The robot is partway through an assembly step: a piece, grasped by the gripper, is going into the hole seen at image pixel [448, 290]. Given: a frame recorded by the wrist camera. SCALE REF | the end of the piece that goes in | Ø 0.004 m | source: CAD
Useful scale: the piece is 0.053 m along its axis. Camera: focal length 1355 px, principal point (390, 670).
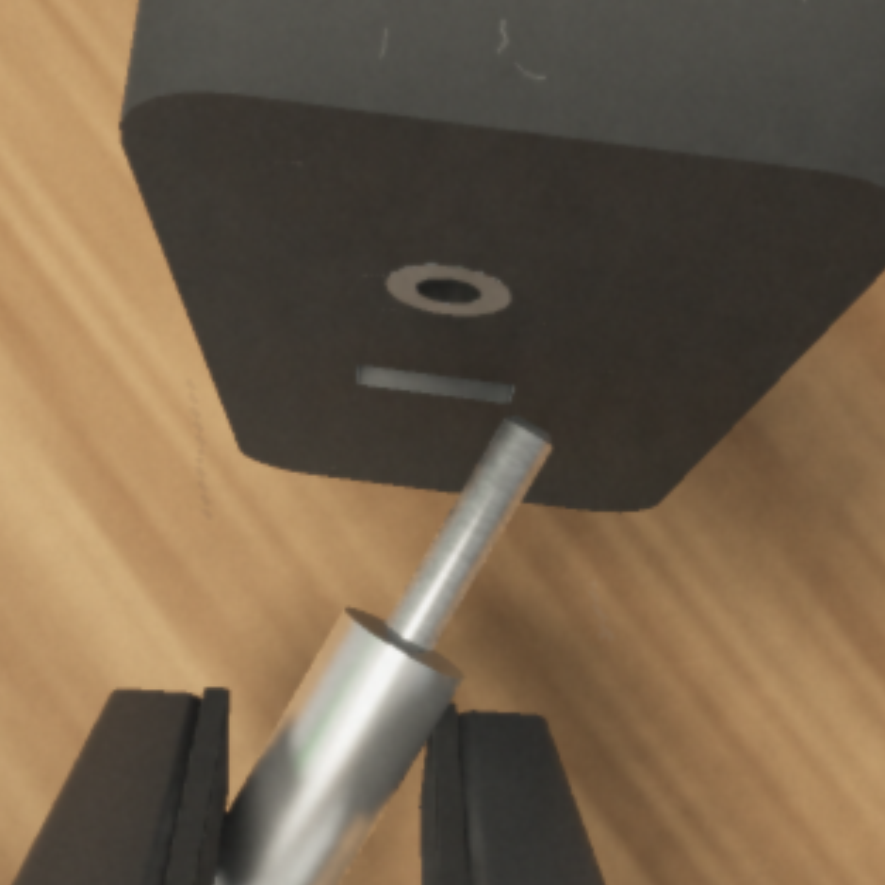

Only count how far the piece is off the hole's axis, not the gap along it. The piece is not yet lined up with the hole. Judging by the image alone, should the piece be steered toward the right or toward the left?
Toward the left

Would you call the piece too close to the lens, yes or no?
No

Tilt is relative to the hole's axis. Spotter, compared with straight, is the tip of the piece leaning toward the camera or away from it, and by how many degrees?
Toward the camera, 14.8°

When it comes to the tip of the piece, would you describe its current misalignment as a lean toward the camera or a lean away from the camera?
Toward

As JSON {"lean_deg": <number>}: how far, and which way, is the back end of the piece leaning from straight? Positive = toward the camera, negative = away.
{"lean_deg": -14.8}

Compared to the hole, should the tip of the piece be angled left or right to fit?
Left.

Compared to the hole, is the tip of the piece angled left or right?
Right.
